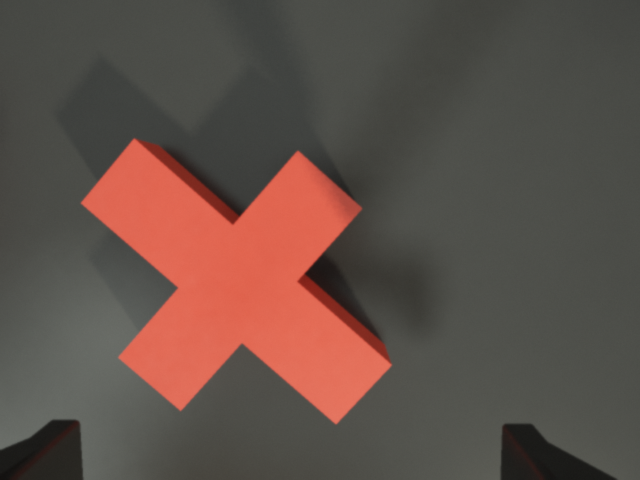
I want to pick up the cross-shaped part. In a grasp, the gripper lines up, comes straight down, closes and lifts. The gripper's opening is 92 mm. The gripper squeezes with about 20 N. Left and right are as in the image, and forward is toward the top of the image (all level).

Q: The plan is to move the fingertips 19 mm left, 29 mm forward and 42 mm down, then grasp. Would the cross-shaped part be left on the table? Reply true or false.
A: false

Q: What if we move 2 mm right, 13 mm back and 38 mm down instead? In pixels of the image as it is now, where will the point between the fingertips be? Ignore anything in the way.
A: (308, 428)

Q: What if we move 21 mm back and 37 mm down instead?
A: (300, 452)

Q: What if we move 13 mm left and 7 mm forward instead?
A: (228, 424)

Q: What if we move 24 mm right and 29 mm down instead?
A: (383, 398)

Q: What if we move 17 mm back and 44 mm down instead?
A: (302, 430)

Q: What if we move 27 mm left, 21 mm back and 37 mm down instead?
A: (210, 453)
